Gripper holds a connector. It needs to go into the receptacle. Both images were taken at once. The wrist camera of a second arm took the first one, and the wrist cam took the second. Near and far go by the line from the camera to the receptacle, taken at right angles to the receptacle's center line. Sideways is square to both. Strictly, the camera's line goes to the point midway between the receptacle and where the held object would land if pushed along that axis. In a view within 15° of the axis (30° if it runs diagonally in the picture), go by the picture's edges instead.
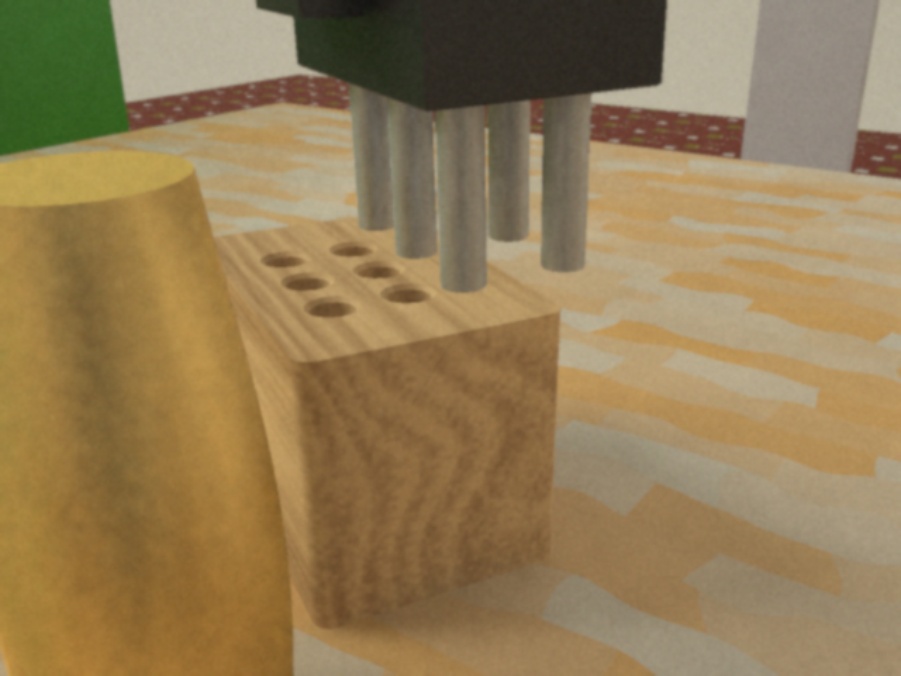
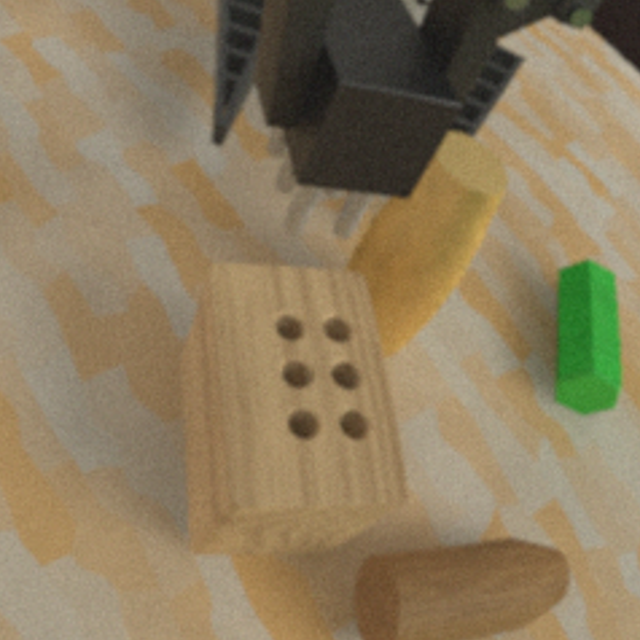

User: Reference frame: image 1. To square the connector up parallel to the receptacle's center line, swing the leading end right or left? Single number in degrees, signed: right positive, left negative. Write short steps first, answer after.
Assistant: Leading end at (463, 243)
20 mm back along its center line: (459, 65)
If it were straight, that would be at (463, 65)
The difference has a component of 3.3 px left
At about 9.28 px/mm, that's 3.3 / 9.28 = 0.4 mm
Its rear end leans asin(0.4 / 20) = 1° that way, so its leading end points right
Answer: -1

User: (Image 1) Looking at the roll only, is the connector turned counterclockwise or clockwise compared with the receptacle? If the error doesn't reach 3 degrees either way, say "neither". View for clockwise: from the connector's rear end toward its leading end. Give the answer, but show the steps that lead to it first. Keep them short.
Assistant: Across its leading end, its midline runs from (403, 254) to (520, 233)
Matched to the receptacle, that would run from (403, 254) to (520, 233)
So it's rolled about 0°
Answer: neither

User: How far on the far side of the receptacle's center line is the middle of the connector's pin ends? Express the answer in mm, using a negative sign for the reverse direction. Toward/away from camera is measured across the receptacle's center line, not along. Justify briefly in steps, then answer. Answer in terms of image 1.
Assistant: Image 1: leading end at (463, 243), receptacle at (343, 275)
Image 2: leading end at (308, 189), receptacle at (322, 373)
Let g be the gap along the axis, d the offset away from image 1's camera, and s the offset to the right in image 1
s ≈ 16.2 mm
In image 1 it looks 2.9 mm out along the axis: 0.94 g + 0.33 d - 0.02 s = 2.9
In image 2 it looks 33.5 mm out along the axis: 0.58 g - 0.78 d - 0.25 s = 33.5
Solving: g = 16.1 mm, d = -36.2 mm
Answer: -36.2

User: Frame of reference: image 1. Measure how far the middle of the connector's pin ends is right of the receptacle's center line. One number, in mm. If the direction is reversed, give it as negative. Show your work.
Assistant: Leading end at (463, 243), receptacle at (343, 275)
Gap along the axis ≈ 16.3 mm
Pushed straight in, it lands at (464, 370)
Its miss has a component of 114.9 px right
Scale that way ≈ 7.07 px/mm
Offset = 114.9 / 7.07 = 16.3 mm
Answer: 16.3

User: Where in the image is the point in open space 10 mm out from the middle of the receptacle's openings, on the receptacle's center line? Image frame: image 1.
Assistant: (340, 214)

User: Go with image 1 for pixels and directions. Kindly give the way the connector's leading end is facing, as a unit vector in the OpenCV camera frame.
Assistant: [0.03, 0.91, 0.41]

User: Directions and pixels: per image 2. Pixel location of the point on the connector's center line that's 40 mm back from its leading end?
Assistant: (366, 53)

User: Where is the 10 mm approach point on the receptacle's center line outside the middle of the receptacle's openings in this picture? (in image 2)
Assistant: (338, 350)

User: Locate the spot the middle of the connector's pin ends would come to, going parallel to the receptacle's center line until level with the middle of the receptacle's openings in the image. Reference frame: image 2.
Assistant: (289, 233)

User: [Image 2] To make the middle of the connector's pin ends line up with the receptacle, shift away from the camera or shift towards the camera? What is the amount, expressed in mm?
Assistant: Towards, 32.6 mm

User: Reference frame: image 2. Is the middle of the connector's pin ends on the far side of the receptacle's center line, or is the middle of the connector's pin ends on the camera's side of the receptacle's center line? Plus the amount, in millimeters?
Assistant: Far side, 32.6 mm
